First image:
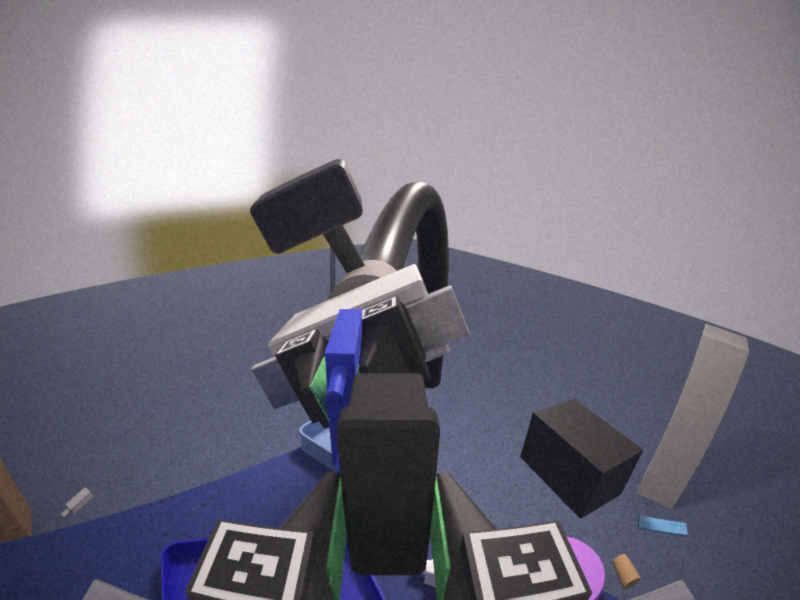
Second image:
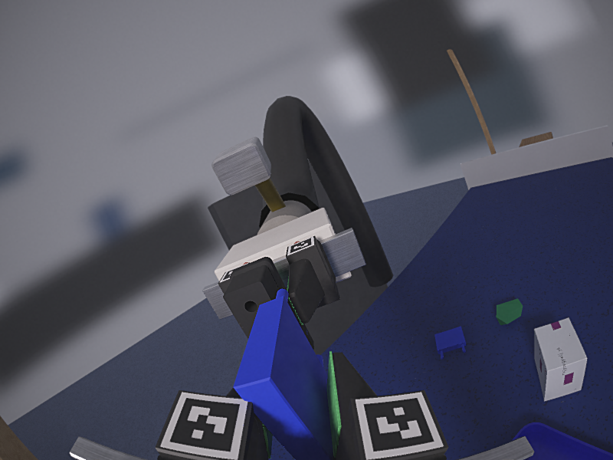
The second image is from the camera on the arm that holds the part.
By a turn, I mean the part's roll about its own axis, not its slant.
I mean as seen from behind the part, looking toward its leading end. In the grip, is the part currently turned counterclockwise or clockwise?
counterclockwise

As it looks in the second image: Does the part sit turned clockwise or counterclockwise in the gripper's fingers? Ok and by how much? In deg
24.5° counterclockwise

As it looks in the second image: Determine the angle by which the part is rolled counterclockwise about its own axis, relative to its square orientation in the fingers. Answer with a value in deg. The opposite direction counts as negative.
24.5
